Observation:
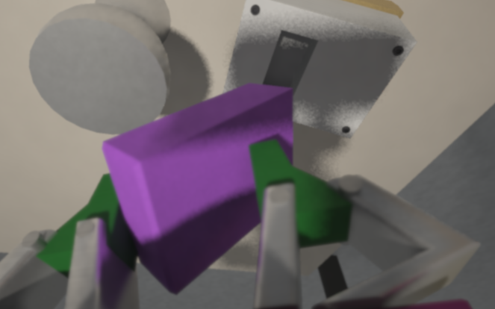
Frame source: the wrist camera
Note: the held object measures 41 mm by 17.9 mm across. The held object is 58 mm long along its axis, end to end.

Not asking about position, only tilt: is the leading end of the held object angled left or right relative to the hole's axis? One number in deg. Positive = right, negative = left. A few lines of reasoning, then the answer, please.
Leading end at (273, 139)
50 mm back along its center line: (162, 208)
If it were straight, that would be at (256, 266)
The difference has a component of 102.7 px left
At about 3.85 px/mm, that's 102.7 / 3.85 = 26.7 mm
Its back end leans asin(26.7 / 50) = 32° that way, so its leading end points right
So: 32
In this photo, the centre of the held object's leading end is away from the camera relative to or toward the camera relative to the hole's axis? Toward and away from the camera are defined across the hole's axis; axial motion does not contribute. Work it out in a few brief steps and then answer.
Leading end at (273, 139), hole at (284, 73)
Gap along the axis ≈ 59.4 mm
Pushed straight in, it lands at (283, 68)
Its miss has a component of 4.6 px toward the camera
Scale that way ≈ 1.8 px/mm
Offset = 4.6 / 1.8 = 2.6 mm
So: toward
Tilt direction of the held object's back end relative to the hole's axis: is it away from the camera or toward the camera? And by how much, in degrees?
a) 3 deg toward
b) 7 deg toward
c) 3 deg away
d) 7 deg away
b
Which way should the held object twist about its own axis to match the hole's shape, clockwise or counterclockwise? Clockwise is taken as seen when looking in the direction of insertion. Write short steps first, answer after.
Across its leading end, its midline runs from (271, 87) to (275, 182)
Matched to the hole, that would run from (292, 96) to (258, 172)
So it's rolled about 25° counterclockwise
So: clockwise
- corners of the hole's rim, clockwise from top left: (281, 29), (318, 40), (287, 110), (256, 100)
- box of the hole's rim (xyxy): [256, 29, 318, 110]
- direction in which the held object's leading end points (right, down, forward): [0.72, -0.39, 0.58]
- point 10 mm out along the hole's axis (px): (283, 82)
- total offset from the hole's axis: 2.8 mm
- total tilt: 33 deg
